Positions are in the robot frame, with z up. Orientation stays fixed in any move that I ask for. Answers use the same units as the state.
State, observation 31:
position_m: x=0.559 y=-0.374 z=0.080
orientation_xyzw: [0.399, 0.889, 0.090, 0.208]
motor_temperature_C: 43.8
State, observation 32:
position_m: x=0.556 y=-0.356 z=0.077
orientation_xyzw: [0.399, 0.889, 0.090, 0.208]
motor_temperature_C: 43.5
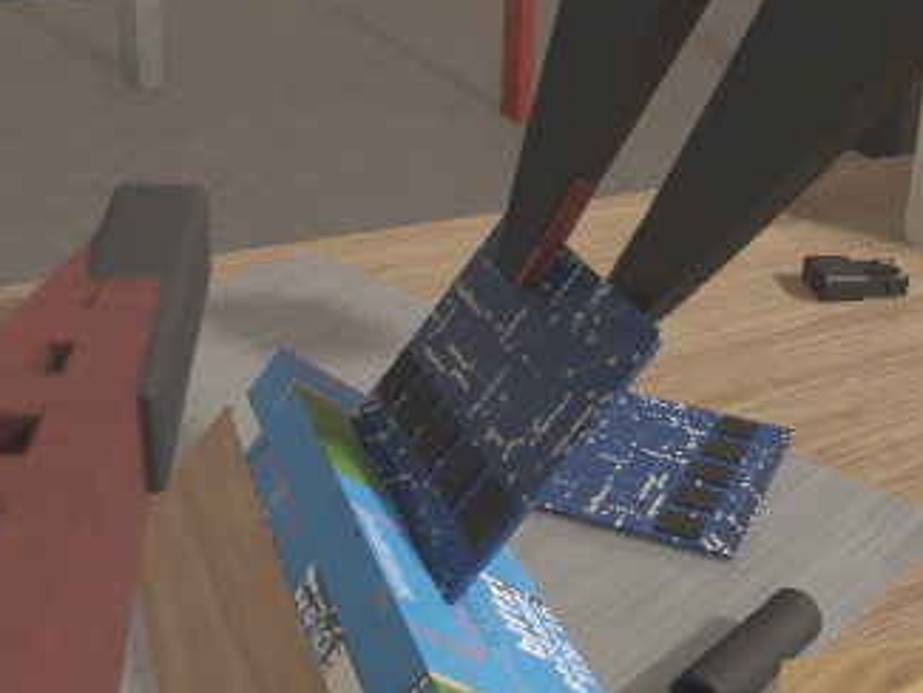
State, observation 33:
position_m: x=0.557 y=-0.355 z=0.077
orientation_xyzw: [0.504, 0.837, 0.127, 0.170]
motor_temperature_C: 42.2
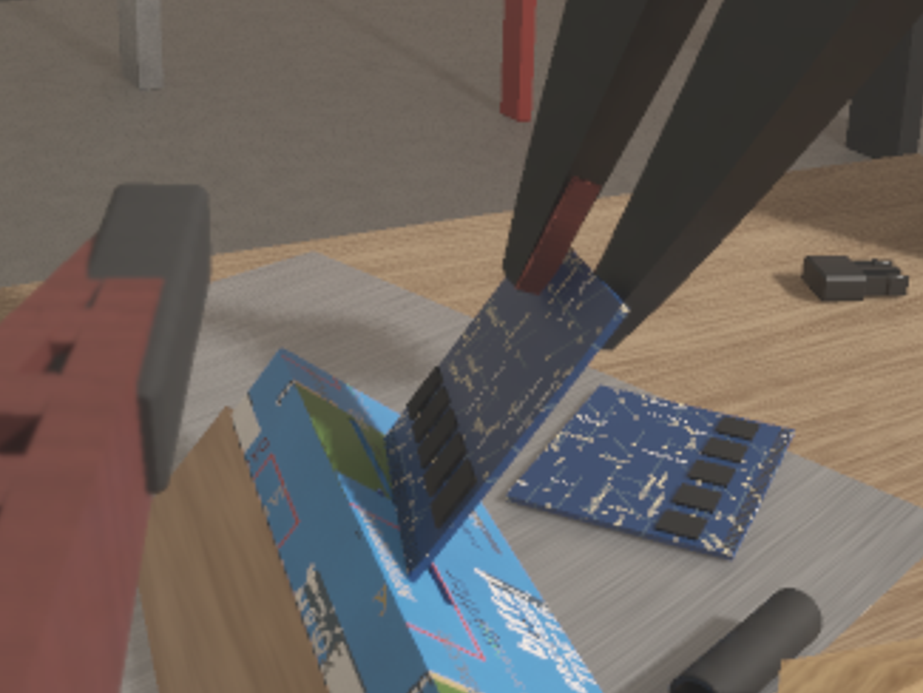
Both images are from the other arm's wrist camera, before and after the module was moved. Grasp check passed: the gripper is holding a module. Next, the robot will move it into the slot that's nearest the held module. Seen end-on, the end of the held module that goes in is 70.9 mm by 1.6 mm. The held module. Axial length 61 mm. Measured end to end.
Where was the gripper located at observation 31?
x=0.559 y=-0.374 z=0.080
